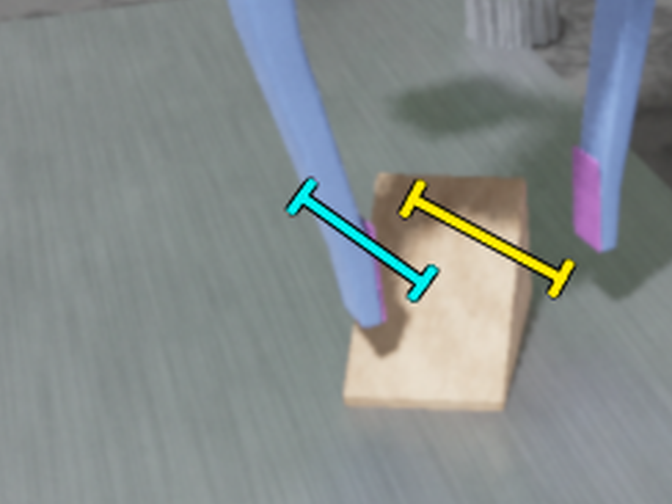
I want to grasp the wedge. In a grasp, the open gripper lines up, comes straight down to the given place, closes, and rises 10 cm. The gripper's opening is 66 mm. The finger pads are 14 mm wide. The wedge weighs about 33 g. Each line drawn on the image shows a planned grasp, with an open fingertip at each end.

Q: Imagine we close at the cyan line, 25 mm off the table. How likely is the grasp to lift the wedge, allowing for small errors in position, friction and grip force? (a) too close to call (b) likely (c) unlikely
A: c
